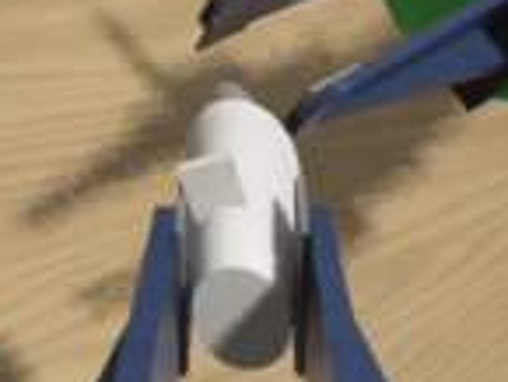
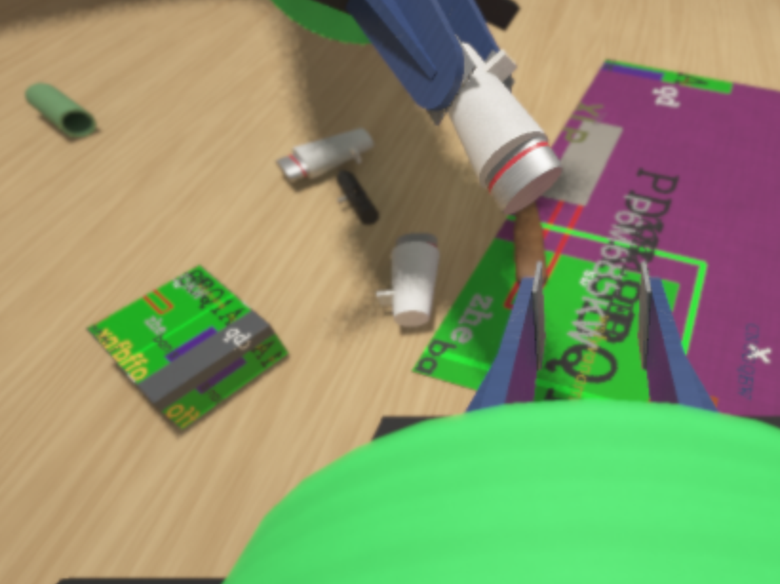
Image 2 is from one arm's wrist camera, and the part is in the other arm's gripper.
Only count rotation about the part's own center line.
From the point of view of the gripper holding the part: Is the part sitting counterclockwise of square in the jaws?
Yes
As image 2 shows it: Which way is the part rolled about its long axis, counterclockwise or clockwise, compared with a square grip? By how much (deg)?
Clockwise, 17°
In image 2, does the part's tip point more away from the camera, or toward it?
Toward
